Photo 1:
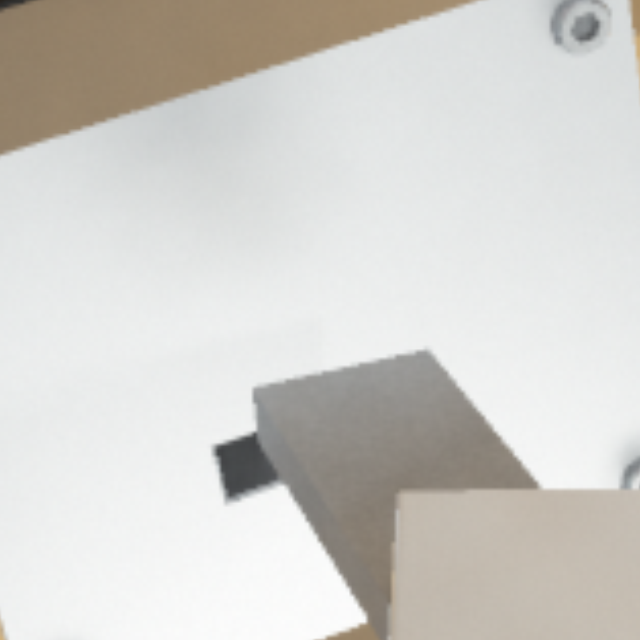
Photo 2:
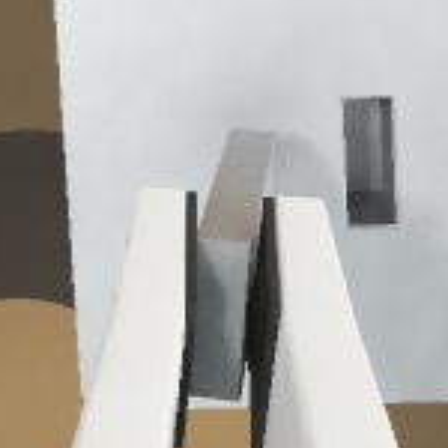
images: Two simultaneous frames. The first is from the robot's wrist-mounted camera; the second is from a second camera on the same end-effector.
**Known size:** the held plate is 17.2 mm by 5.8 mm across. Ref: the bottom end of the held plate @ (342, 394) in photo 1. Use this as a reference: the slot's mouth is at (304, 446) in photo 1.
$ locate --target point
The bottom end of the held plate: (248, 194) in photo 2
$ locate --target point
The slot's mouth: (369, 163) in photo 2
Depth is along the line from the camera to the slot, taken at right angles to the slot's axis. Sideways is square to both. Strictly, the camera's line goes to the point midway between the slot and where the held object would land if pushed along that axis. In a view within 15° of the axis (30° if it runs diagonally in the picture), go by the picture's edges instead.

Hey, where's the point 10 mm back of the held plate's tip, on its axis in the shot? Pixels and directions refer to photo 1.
(375, 440)
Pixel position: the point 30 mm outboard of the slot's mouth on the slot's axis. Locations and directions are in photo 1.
(404, 605)
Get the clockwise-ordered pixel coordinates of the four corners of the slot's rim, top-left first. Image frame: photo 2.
(342, 100), (391, 98), (396, 225), (348, 227)
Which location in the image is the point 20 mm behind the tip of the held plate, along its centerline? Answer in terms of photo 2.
(237, 238)
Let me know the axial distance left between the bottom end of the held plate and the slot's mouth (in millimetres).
19
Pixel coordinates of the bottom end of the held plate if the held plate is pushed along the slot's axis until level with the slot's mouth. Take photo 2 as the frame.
(245, 161)
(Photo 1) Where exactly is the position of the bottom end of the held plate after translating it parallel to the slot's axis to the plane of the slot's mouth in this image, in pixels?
(282, 304)
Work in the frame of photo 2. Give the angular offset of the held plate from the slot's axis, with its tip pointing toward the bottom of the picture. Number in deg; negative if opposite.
-1
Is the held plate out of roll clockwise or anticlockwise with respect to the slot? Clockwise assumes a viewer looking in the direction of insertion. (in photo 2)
clockwise
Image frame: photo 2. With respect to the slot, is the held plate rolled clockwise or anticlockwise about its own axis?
clockwise
